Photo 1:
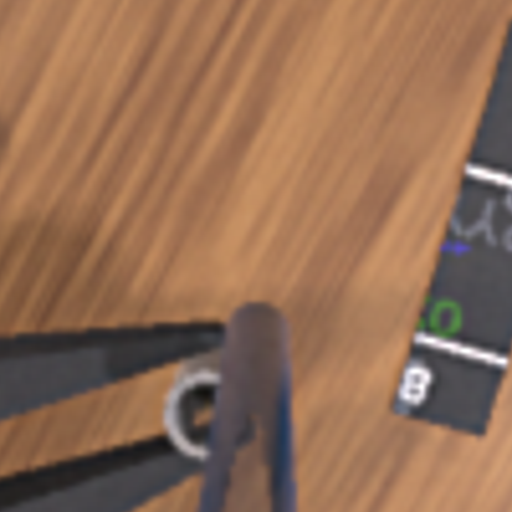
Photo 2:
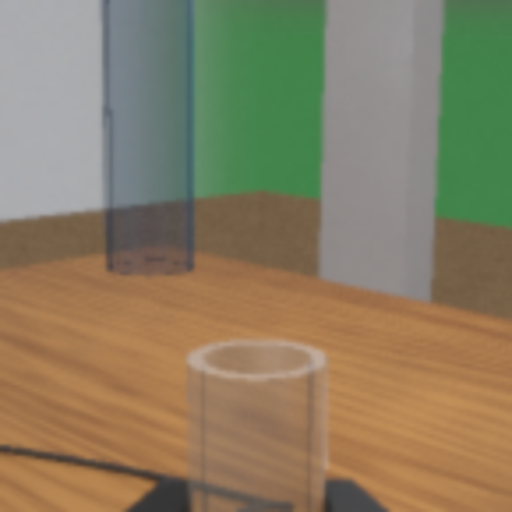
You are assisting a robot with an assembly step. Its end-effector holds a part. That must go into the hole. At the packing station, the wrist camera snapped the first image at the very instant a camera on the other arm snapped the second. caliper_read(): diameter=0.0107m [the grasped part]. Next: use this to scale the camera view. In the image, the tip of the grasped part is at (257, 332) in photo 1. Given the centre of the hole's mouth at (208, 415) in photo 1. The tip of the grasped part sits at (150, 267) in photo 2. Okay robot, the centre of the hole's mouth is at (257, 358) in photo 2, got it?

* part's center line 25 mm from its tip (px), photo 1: (255, 365)
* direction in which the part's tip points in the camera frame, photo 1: [0.01, -0.13, 0.99]
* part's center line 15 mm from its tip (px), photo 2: (149, 143)
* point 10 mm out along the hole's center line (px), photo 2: (257, 269)
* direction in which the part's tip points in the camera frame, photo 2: [0.00, 0.99, 0.15]
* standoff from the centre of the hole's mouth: 7.5 mm
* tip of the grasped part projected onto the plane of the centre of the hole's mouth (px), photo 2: (151, 327)
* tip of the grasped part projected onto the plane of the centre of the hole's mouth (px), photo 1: (258, 323)
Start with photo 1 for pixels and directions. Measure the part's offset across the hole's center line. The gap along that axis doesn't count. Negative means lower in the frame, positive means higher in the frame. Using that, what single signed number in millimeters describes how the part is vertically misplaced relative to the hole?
+16.2 mm
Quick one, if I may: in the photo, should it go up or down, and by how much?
Down, 16.2 mm
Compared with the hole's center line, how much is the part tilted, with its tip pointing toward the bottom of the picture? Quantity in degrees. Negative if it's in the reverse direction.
0
